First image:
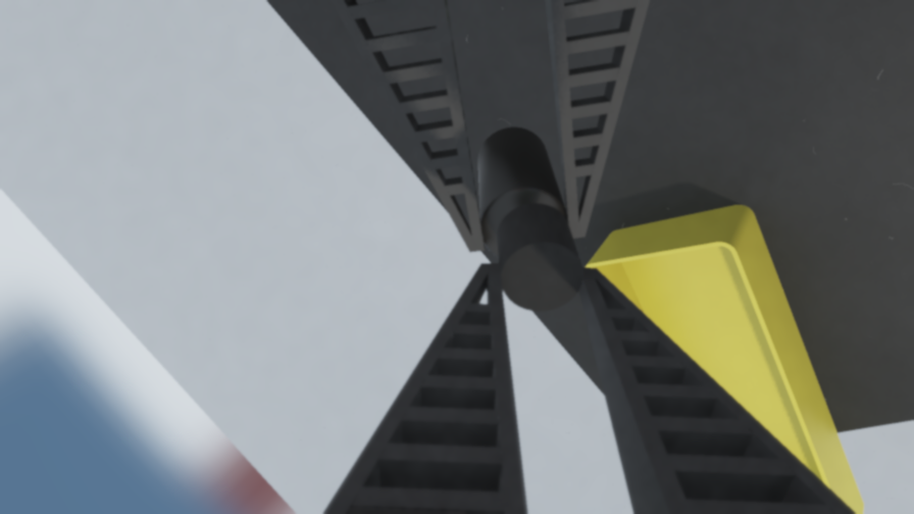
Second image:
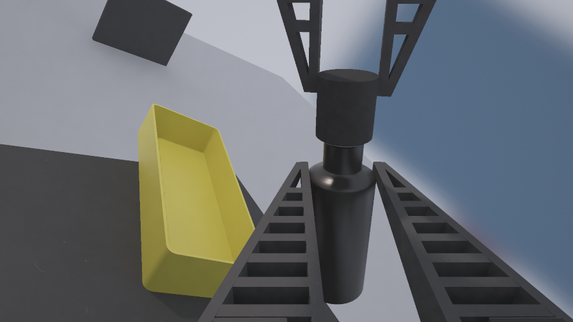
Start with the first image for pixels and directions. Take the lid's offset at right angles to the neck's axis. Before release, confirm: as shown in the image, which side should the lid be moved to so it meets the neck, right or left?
Left
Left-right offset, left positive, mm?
-2 mm
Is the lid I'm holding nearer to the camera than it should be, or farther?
It's nearer than it should be.
